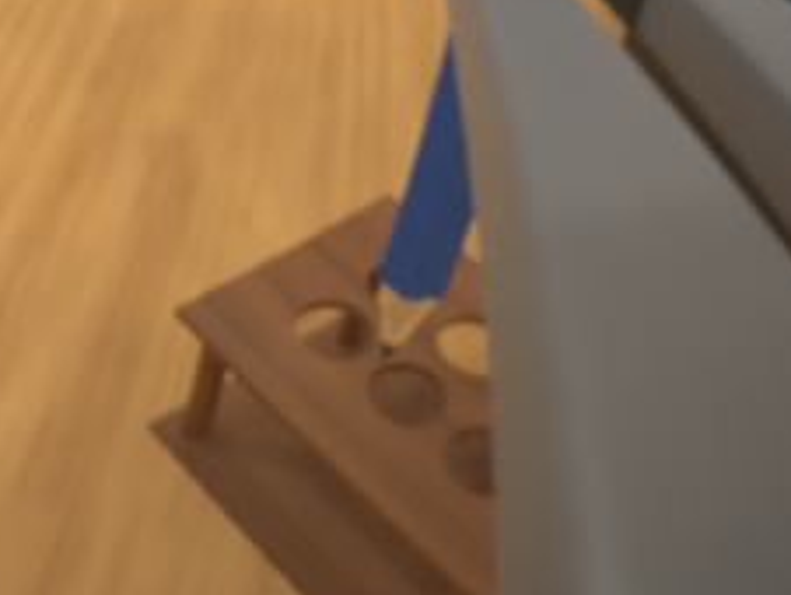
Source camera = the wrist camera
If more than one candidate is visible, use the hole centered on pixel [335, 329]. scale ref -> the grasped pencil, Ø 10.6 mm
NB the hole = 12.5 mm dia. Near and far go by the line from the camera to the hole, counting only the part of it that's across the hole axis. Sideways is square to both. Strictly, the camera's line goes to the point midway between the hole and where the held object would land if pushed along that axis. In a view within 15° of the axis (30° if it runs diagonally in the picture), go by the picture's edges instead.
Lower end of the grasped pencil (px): [385, 356]
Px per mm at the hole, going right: 6.4
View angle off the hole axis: 43.6 degrees
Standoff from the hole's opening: 11 mm
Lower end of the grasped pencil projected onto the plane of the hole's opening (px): [364, 405]
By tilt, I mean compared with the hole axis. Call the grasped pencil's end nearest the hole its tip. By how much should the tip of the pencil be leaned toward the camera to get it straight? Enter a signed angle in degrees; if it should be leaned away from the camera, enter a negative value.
-1.7°
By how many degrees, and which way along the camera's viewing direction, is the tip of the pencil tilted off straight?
1.7° toward the camera
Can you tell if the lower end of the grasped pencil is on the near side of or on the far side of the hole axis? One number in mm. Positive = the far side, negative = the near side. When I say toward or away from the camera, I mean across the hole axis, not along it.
-13
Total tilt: 2.0 degrees
